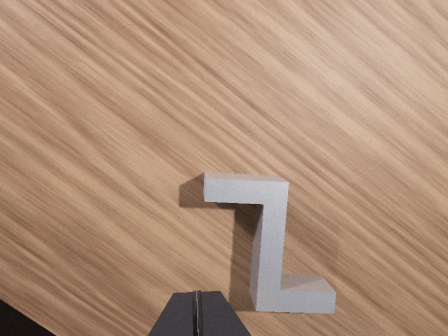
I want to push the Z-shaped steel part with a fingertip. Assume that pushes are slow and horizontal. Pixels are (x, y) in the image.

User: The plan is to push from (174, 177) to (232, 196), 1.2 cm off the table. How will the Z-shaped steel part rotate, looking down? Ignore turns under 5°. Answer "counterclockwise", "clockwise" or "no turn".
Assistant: clockwise
